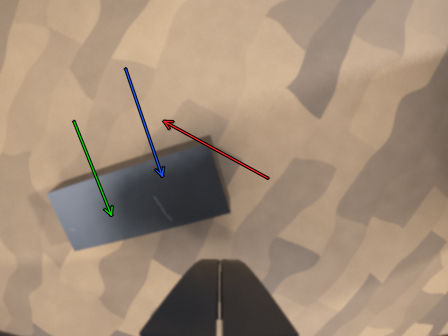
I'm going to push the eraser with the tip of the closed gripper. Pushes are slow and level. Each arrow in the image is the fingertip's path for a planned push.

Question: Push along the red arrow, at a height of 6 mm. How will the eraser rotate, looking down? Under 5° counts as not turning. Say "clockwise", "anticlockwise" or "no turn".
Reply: anticlockwise

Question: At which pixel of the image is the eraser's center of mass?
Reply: [137, 196]
